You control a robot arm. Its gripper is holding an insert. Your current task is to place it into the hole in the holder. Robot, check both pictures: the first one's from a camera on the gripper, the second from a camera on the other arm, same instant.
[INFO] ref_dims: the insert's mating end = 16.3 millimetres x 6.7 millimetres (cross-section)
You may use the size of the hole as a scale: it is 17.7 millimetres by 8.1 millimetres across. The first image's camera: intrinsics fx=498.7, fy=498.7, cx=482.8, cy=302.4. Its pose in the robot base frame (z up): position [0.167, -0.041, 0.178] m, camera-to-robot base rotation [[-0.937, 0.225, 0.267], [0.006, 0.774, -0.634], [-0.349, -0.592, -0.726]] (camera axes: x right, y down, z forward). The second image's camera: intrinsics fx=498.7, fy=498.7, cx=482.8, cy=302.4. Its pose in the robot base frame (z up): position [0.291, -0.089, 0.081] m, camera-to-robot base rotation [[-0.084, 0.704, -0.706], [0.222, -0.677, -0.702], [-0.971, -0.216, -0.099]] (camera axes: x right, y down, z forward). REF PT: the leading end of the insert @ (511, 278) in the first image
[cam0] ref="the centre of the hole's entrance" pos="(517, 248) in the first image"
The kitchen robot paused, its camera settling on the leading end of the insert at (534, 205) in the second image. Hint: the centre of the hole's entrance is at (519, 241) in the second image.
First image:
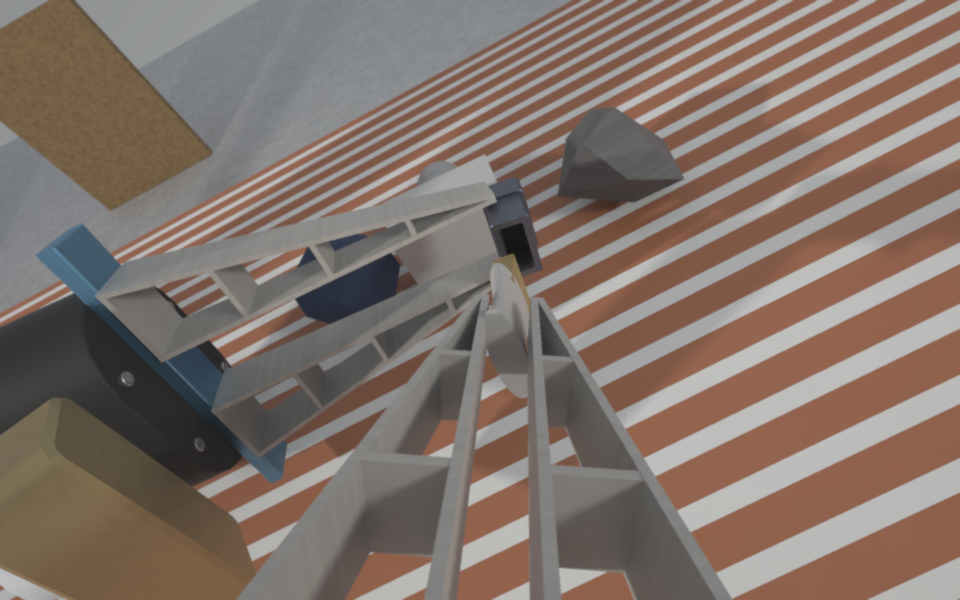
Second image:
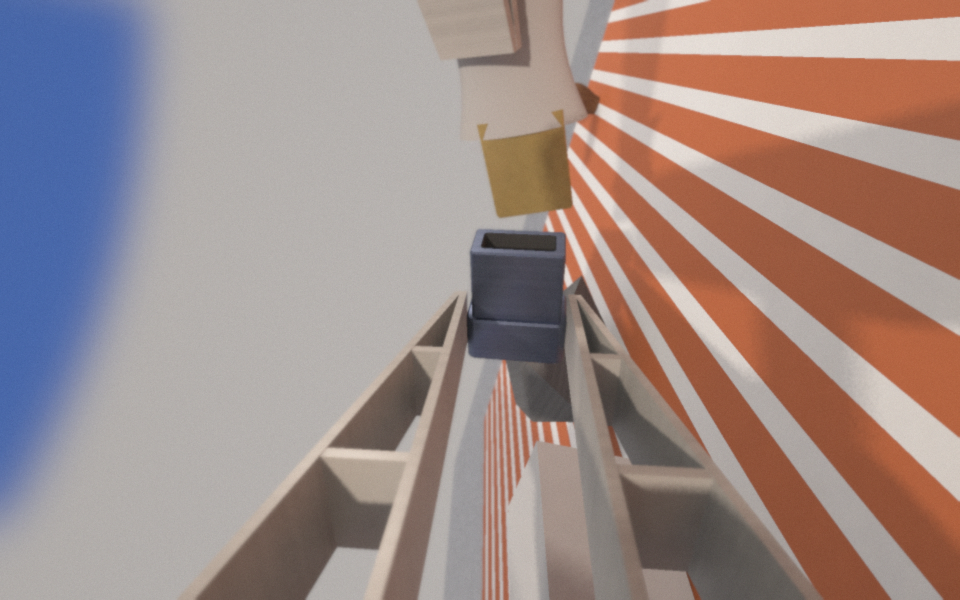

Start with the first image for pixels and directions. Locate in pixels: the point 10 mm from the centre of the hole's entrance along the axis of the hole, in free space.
(522, 263)

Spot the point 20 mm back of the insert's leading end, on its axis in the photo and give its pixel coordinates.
(510, 305)

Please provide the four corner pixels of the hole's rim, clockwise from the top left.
(498, 229), (522, 222), (535, 267), (513, 274)

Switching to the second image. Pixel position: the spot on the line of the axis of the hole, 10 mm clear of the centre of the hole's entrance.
(520, 202)

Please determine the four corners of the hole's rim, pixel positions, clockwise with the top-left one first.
(484, 232), (556, 235), (556, 251), (480, 248)

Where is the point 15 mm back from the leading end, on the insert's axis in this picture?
(524, 139)

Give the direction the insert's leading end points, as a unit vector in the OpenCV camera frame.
[0.21, 0.76, 0.62]

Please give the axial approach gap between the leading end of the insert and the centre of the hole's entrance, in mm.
11.3

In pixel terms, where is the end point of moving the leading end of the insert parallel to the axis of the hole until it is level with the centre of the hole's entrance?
(532, 251)

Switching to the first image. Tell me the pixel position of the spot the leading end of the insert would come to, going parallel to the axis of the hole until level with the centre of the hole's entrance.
(507, 261)

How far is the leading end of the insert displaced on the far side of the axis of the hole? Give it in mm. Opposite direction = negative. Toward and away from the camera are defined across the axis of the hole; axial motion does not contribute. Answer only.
3.6

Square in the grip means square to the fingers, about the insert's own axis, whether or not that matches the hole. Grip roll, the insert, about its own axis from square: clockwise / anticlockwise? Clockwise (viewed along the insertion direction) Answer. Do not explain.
Anticlockwise

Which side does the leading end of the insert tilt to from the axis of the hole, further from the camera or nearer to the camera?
Further

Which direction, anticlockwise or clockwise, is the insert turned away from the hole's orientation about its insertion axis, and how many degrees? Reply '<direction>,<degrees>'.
anticlockwise,3

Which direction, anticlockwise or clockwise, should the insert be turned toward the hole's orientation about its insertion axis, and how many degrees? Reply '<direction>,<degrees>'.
clockwise,3

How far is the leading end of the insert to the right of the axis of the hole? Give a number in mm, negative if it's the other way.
-4.4

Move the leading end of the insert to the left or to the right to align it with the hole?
Right
